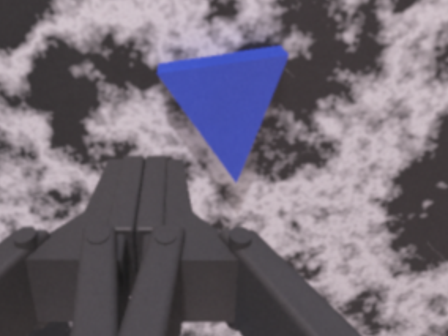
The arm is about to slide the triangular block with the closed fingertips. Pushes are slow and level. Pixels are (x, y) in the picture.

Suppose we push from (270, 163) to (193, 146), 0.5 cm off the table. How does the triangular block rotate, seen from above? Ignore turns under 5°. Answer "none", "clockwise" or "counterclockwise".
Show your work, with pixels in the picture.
In the picture, it goes mostly left.
The center of mass is at (225, 101).
The push's line passes below the center of mass.
Pushing left, below the center of mass, turns it clockwise.
Answer: clockwise
